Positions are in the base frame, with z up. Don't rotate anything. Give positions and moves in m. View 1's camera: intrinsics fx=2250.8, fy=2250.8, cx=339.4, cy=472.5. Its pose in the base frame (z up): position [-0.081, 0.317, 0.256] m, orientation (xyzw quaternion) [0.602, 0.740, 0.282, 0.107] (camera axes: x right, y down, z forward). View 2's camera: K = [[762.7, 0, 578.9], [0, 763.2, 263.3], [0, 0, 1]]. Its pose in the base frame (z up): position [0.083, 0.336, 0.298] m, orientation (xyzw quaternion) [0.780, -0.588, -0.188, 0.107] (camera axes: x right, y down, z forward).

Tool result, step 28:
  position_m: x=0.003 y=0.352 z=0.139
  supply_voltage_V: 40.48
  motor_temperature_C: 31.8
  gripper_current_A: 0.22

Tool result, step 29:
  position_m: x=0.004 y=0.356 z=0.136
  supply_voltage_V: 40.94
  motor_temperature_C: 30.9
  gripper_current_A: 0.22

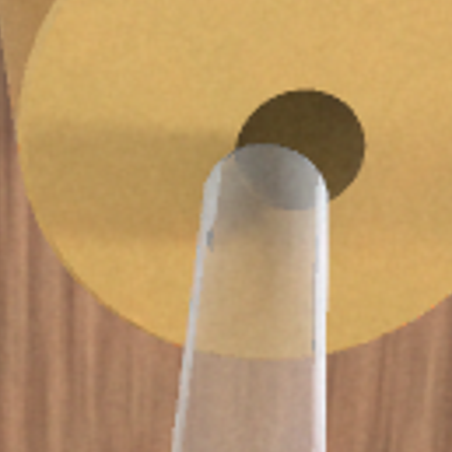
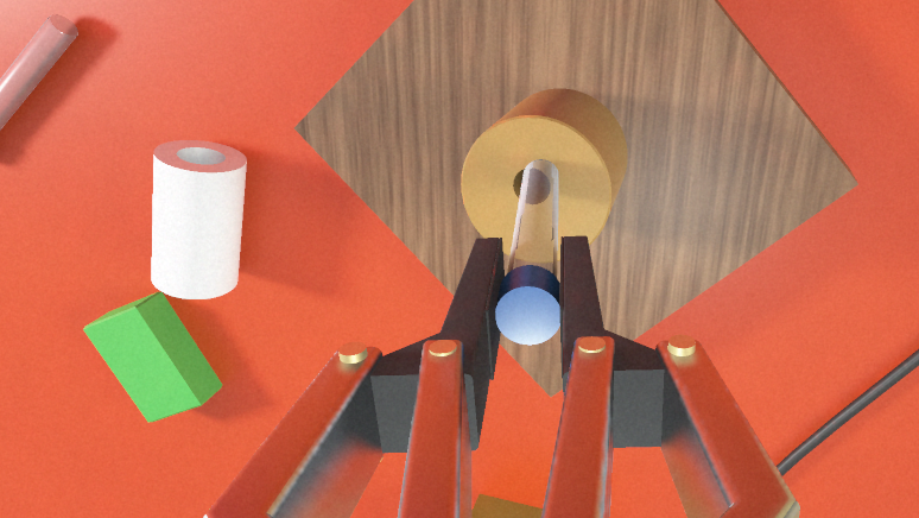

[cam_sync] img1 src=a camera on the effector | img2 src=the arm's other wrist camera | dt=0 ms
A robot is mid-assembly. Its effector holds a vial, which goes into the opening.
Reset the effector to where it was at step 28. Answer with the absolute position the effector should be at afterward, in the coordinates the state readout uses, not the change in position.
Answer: x=0.003 y=0.352 z=0.139
